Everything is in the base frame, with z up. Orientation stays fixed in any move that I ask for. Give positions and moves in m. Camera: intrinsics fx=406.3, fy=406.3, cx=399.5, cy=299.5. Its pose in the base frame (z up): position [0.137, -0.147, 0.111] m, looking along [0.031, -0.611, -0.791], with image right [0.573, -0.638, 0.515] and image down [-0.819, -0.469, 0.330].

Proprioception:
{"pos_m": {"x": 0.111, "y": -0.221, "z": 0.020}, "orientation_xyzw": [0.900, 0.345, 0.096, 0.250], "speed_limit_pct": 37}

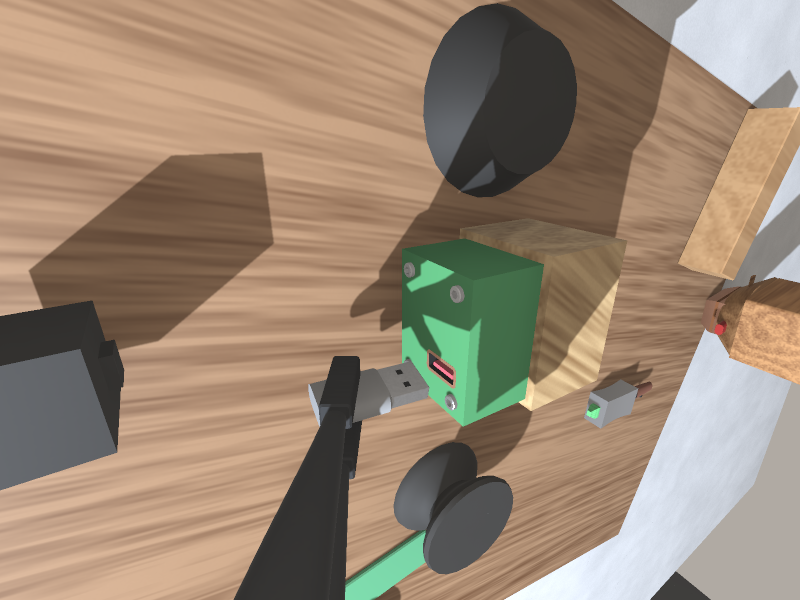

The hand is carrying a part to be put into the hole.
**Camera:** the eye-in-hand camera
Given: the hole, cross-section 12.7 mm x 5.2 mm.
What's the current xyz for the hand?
{"x": 0.111, "y": -0.221, "z": 0.020}
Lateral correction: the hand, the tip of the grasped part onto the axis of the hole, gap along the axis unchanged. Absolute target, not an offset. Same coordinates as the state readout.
{"x": 0.112, "y": -0.220, "z": 0.020}
